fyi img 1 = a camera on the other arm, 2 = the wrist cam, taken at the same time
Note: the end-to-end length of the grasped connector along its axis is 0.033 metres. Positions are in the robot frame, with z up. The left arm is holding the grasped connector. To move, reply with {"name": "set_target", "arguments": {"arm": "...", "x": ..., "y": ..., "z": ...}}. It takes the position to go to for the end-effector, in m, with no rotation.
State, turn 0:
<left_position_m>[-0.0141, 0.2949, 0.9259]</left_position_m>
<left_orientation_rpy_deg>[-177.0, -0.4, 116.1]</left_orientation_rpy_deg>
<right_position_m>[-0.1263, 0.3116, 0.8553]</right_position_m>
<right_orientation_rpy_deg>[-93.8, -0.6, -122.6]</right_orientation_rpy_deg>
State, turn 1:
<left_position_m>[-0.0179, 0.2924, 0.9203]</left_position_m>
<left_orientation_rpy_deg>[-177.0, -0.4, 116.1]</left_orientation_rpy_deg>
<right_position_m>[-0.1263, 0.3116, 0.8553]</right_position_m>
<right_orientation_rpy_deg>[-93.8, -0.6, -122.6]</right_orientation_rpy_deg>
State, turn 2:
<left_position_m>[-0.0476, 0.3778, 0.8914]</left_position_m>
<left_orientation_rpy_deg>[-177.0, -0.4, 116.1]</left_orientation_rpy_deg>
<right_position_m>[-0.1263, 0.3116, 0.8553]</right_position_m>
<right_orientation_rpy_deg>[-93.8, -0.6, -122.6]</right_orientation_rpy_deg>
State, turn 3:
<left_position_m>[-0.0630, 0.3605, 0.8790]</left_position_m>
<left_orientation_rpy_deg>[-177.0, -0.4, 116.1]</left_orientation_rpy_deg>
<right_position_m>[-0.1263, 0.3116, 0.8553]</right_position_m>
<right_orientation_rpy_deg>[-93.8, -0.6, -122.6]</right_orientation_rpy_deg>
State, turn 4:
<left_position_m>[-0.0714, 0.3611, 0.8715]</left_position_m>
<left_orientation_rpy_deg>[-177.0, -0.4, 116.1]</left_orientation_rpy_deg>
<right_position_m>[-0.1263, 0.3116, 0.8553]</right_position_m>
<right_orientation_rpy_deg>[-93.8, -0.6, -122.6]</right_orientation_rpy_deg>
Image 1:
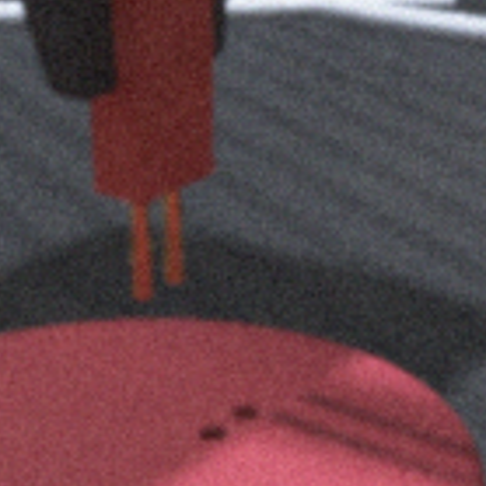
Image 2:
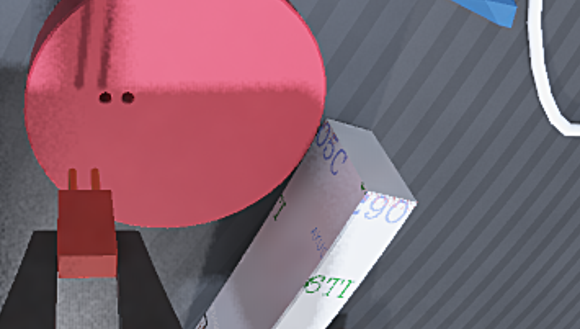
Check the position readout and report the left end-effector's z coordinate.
0.8715

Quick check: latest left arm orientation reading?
[-177.0, -0.4, 116.1]

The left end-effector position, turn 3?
[-0.0630, 0.3605, 0.8790]

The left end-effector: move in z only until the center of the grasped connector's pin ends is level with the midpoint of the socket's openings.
{"name": "set_target", "arguments": {"arm": "left", "x": -0.0714, "y": 0.3611, "z": 0.8630}}
